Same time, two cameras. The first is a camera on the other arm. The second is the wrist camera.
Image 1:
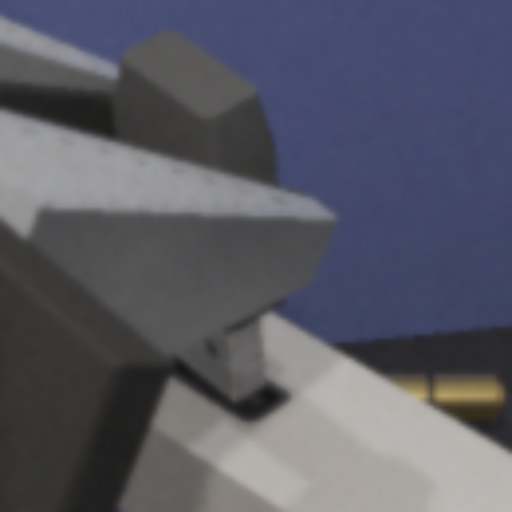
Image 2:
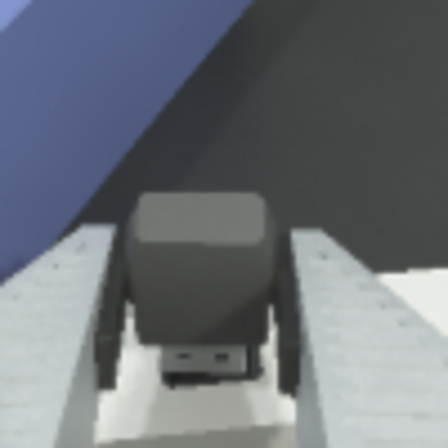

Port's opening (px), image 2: (210, 362)
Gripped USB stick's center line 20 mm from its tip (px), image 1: (202, 220)
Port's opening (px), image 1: (224, 381)
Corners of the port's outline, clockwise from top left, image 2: (165, 351), (252, 343), (256, 374), (168, 382)
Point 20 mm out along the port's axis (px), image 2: (207, 282)
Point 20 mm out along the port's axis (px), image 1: (226, 226)
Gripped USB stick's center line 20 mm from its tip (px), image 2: (202, 292)
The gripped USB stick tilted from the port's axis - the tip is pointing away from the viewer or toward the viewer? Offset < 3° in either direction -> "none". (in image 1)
Away
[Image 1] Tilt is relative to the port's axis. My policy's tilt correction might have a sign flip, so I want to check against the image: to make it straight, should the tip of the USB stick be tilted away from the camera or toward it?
The tip should be tilted toward the camera.
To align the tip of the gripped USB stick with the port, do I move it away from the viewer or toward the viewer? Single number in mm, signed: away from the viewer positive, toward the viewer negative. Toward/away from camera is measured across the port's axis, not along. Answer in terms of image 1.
-0.5
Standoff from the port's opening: 1.7 mm
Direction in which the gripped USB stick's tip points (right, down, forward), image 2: [-0.01, 0.46, 0.89]
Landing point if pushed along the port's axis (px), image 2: (204, 365)
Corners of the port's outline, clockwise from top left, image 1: (166, 366), (200, 346), (284, 396), (250, 418)
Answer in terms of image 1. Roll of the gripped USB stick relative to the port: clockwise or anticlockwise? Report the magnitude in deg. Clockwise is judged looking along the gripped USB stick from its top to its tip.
7° clockwise
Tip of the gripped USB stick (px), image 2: (203, 359)
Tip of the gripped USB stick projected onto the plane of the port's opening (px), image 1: (216, 378)
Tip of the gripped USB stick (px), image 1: (216, 366)
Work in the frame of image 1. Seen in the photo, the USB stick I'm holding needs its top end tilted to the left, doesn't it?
No
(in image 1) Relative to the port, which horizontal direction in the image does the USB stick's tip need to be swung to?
Left
